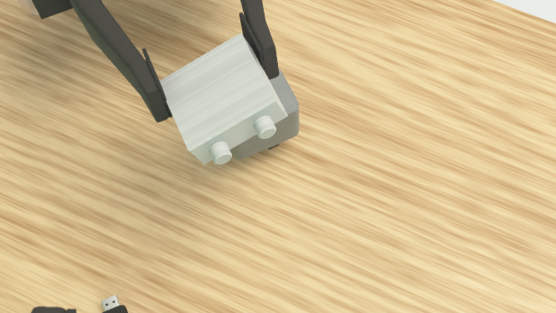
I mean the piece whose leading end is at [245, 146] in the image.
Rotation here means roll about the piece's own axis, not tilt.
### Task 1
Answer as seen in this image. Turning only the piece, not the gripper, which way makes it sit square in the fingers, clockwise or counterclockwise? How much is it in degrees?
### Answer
clockwise, 15.6°
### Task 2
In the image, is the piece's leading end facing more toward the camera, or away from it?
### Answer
toward
